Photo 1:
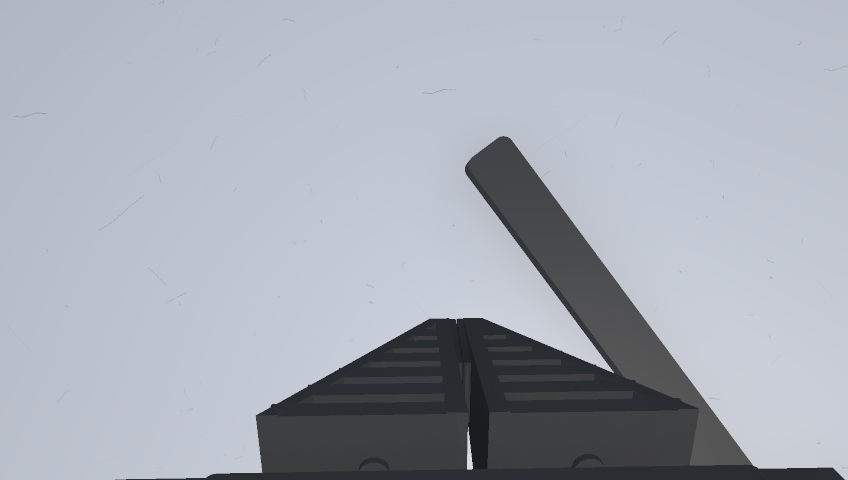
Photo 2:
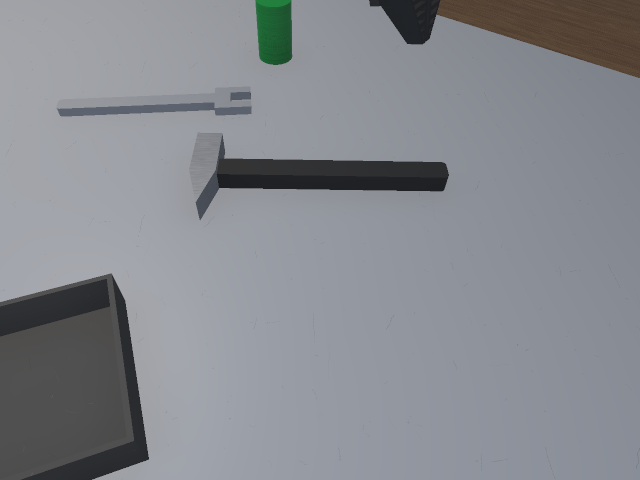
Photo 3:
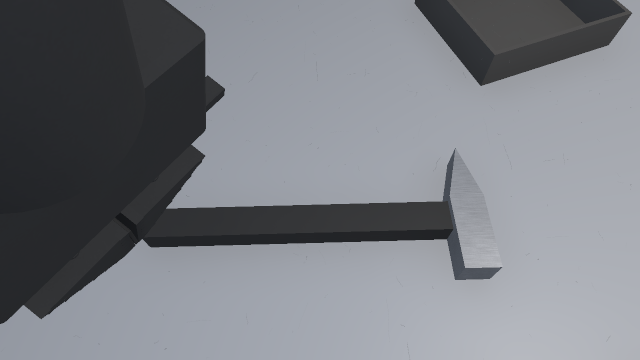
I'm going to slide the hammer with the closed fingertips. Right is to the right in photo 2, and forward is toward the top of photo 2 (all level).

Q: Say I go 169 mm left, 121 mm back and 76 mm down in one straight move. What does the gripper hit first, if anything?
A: Nothing
